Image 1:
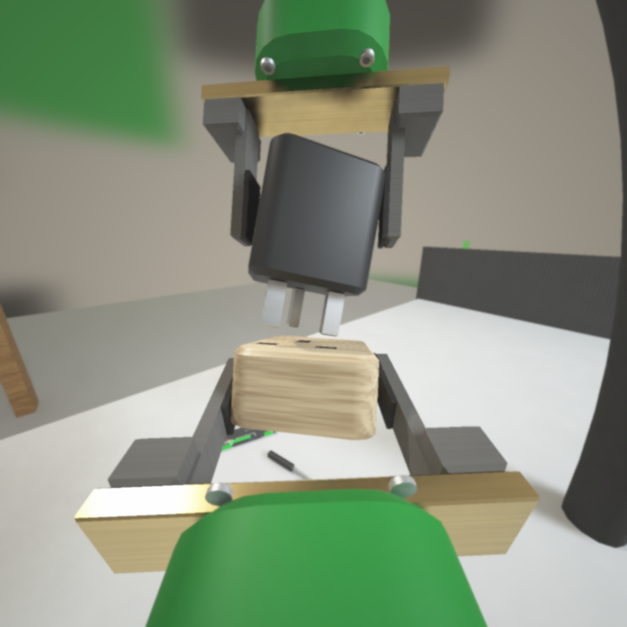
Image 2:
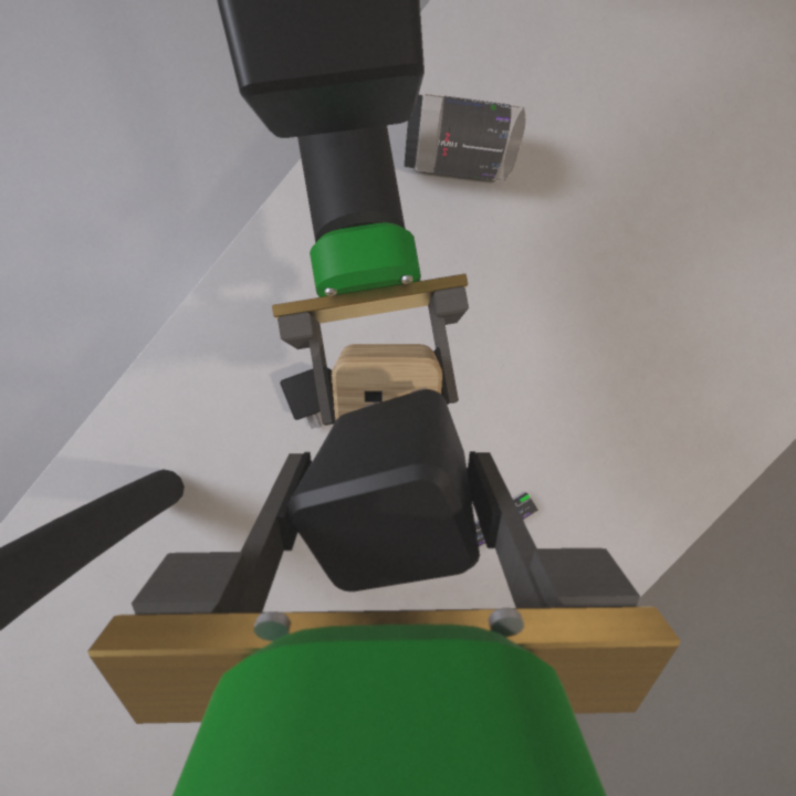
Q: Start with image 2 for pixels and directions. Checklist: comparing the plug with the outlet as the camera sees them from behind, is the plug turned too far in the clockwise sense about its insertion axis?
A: No
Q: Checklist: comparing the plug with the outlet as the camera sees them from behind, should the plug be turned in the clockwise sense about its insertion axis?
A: Yes
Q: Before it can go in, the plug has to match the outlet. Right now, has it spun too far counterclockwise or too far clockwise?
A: counterclockwise
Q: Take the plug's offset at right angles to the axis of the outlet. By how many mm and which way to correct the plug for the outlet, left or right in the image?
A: 2.4 mm left
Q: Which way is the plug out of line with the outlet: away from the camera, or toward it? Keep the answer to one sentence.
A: It is out of line toward the camera.
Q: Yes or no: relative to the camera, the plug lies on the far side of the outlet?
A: No
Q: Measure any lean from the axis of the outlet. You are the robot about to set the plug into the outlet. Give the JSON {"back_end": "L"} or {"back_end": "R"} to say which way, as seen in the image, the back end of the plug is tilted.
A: {"back_end": "L"}
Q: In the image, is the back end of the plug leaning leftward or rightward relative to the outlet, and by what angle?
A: Leftward, 7.1°
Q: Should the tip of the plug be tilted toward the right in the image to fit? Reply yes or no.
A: no
